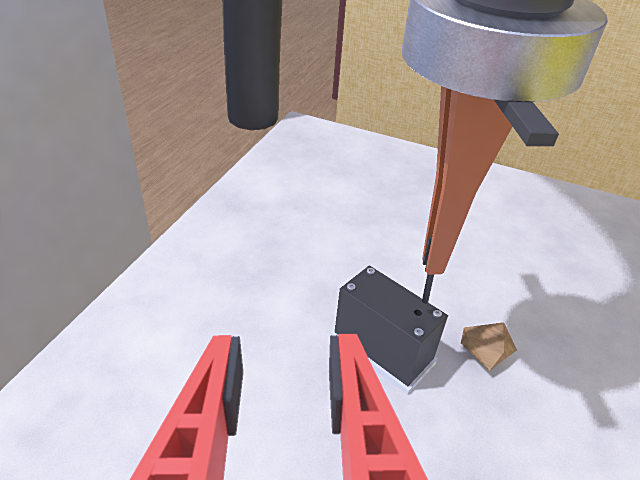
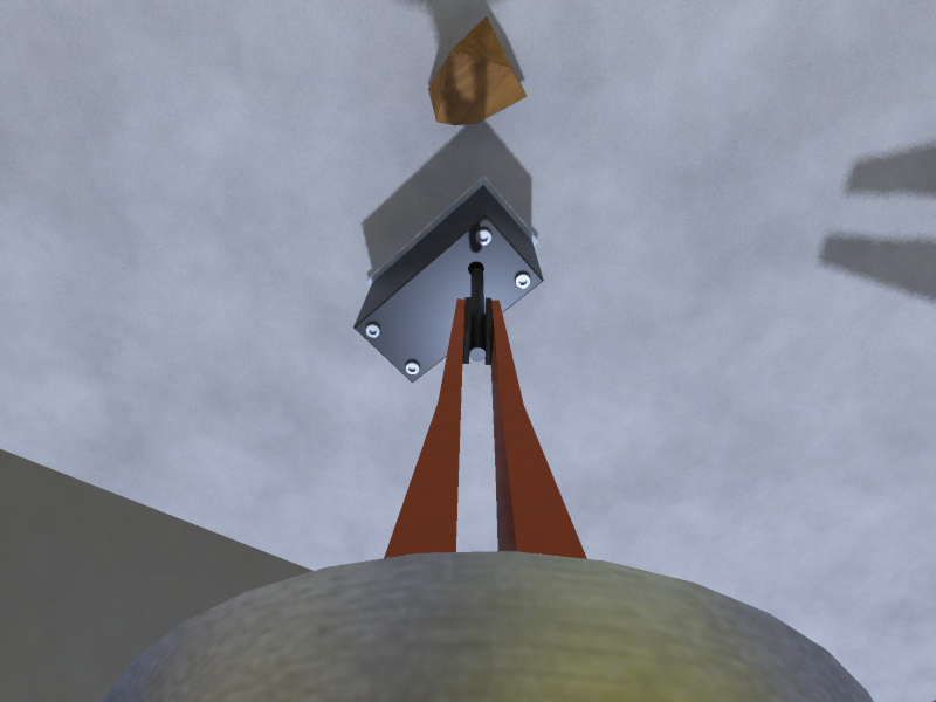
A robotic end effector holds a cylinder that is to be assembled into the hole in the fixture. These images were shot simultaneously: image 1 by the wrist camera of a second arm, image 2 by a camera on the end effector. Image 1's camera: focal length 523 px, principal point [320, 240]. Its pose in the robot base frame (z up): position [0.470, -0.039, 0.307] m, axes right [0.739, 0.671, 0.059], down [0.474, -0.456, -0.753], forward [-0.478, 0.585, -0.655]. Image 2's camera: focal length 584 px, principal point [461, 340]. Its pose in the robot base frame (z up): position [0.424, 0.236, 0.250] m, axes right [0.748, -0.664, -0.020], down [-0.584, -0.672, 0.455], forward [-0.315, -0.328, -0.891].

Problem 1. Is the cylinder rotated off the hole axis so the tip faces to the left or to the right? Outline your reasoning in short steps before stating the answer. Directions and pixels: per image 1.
Tip at [425, 301]
20 mm back along its center line: [429, 278]
If it were straight, that would be at [431, 278]
The difference has a component of 1.5 px to the left
At about 1.67 px/mm, that's 1.5 / 1.67 = 0.9 mm
Its rear end leans asin(0.9 / 20) = 3° that way, so its tip points to the right
Answer: right
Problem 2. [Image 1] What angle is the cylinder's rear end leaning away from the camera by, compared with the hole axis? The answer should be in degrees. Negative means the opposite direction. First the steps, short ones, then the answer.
If it were straight, the cylinder would be seen about 45° from end-on
It's seen about 44° from end-on
Its rear end leans 45 - 44 = 1° nearer to the camera, so its tip points further from the camera
Answer: -1
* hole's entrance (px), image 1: [418, 312]
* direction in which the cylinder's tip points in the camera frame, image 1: [-0.01, 0.75, 0.66]
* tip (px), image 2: [477, 273]
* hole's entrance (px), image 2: [476, 269]
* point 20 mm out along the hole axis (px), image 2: [476, 290]
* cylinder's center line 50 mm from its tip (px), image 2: [477, 349]
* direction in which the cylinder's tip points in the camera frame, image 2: [0.02, -0.50, 0.87]
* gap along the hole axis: 11.3 mm
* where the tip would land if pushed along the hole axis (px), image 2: [477, 262]
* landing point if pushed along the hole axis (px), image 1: [421, 312]
